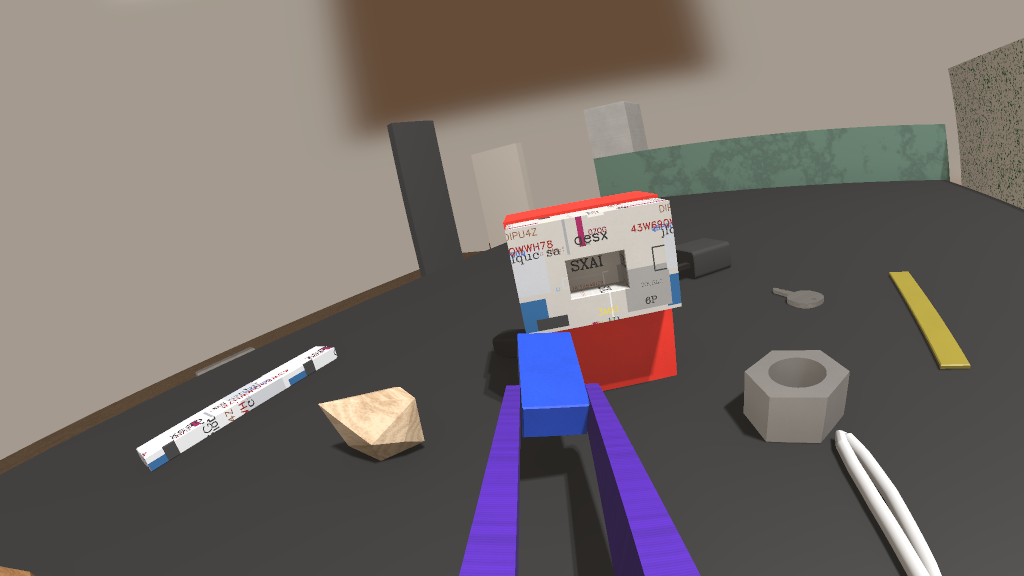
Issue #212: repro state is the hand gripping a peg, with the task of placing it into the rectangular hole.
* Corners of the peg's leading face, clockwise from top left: (518, 334), (568, 332), (567, 357), (518, 359)
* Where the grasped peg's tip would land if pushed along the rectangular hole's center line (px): (543, 343)
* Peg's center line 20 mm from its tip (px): (547, 373)
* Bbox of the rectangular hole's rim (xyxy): [565, 250, 629, 298]
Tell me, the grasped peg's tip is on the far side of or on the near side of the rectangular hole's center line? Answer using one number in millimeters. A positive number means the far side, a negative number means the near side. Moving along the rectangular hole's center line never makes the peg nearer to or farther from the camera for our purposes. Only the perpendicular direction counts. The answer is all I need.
20.7
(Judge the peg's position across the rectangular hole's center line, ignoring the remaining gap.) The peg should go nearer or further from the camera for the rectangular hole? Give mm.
Nearer, 20.7 mm.
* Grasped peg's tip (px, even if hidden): (543, 346)
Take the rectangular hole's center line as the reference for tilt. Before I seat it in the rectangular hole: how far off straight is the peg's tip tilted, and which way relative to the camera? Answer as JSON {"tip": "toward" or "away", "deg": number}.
{"tip": "toward", "deg": 9}
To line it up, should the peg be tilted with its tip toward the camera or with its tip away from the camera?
Tilt it 9° with its tip away from the camera.
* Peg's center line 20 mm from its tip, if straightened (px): (545, 366)
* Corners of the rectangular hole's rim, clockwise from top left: (565, 261), (623, 250), (629, 287), (571, 298)
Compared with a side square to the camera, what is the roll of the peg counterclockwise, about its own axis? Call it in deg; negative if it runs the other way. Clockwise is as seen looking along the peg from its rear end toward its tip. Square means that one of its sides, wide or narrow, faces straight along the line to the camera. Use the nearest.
-9
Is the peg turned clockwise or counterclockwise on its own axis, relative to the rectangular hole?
Clockwise
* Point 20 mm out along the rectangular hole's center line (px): (606, 287)
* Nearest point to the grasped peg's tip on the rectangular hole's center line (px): (599, 276)
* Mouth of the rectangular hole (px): (597, 274)
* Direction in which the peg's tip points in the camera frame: [-0.02, -0.39, 0.92]
